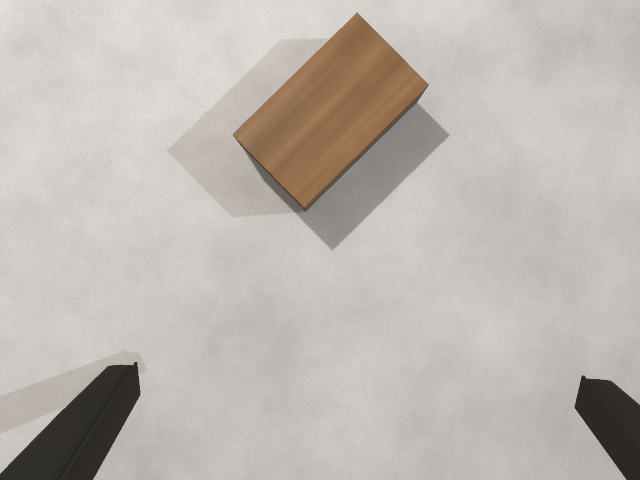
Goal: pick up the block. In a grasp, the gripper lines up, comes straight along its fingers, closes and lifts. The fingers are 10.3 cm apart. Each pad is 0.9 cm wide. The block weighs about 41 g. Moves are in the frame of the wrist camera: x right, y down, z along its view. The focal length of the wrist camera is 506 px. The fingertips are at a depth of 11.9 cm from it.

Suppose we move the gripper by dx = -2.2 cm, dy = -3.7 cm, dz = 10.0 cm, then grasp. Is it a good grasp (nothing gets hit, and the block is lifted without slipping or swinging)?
No.

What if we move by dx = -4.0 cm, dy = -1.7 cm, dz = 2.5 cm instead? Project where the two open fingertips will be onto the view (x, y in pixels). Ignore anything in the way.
(30, 294) and (392, 305)
